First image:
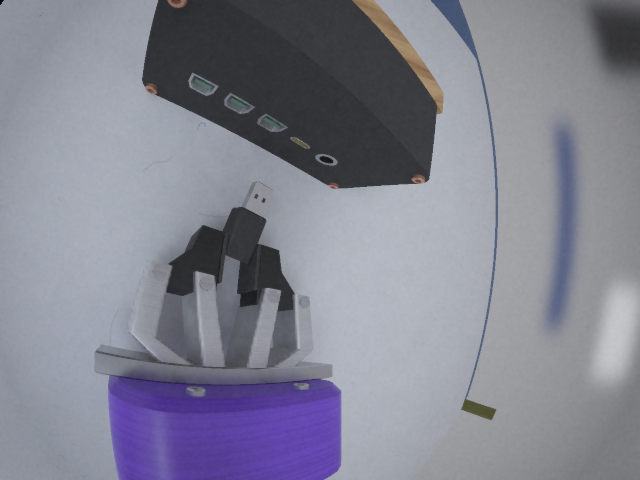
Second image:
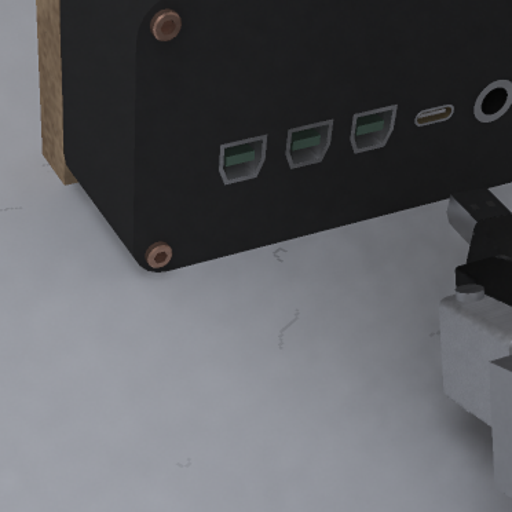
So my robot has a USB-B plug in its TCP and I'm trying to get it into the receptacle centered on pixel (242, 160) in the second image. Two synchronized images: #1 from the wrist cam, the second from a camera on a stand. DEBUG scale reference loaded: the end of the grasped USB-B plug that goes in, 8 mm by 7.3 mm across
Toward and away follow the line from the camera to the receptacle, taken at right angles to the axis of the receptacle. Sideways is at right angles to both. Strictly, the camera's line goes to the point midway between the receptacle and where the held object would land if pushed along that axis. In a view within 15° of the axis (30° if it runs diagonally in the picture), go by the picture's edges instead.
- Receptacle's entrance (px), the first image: (201, 85)
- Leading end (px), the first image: (261, 186)
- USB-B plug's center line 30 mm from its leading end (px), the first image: (231, 257)
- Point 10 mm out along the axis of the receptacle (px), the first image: (188, 108)
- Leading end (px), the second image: (464, 205)
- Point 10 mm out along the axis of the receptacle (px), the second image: (266, 185)
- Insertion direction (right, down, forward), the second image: [-0.36, -0.58, 0.72]
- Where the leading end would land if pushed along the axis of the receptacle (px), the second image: (404, 153)
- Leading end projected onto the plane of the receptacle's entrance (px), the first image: (278, 140)

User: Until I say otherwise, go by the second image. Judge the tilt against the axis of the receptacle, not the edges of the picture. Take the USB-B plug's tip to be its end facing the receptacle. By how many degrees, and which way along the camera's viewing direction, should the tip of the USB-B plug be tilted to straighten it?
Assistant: 4° toward the camera

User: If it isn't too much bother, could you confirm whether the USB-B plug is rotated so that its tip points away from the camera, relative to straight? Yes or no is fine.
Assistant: Yes

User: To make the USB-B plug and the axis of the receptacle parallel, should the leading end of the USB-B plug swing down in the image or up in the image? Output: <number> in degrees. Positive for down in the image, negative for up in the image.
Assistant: 4

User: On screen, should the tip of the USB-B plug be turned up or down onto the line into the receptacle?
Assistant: down

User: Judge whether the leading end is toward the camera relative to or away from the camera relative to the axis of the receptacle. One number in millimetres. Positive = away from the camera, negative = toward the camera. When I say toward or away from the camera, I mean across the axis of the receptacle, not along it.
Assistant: 33

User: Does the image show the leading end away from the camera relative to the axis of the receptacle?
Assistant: Yes
